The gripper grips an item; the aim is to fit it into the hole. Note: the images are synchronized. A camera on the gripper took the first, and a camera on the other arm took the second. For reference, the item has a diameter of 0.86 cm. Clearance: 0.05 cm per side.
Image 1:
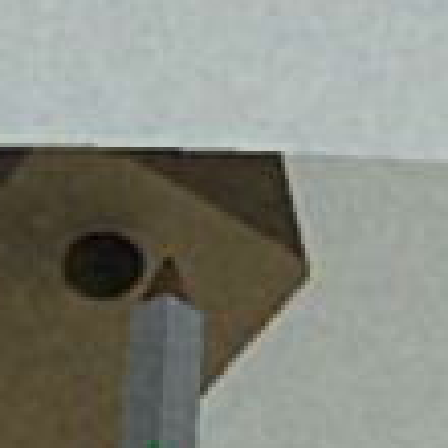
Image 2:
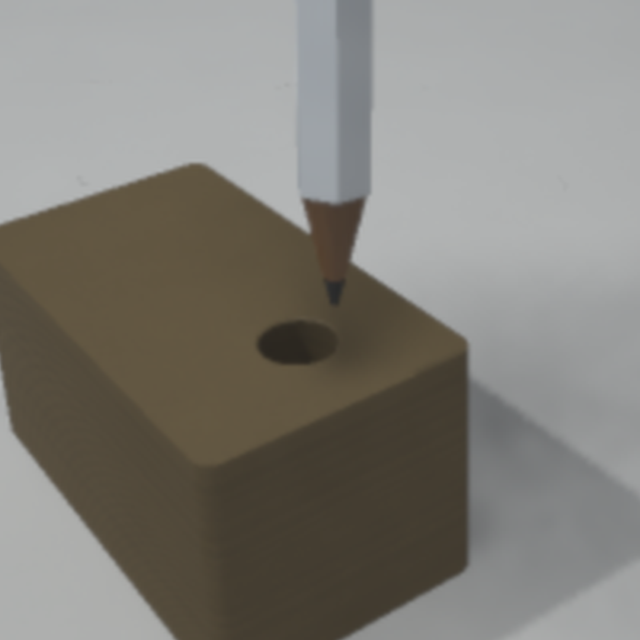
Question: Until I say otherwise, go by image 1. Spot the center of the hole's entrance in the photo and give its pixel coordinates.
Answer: [102, 266]
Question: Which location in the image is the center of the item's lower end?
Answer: [168, 259]
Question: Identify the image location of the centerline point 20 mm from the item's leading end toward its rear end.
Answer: [162, 361]
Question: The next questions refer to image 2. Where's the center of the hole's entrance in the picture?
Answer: [298, 340]
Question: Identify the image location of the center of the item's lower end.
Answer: [334, 304]
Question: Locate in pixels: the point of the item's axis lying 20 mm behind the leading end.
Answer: [333, 131]
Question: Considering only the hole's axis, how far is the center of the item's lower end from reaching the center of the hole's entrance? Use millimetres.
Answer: 10.5 mm
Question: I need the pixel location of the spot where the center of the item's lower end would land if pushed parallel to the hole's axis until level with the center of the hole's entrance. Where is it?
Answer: [338, 384]
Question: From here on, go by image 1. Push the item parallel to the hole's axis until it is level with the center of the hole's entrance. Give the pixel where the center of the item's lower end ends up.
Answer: [162, 211]
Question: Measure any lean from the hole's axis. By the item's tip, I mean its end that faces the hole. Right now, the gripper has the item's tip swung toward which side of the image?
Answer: Right
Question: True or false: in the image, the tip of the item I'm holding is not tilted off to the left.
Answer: True
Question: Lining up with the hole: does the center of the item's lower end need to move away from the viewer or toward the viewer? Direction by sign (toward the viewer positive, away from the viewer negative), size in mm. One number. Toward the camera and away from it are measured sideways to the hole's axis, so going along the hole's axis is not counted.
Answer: -7.0
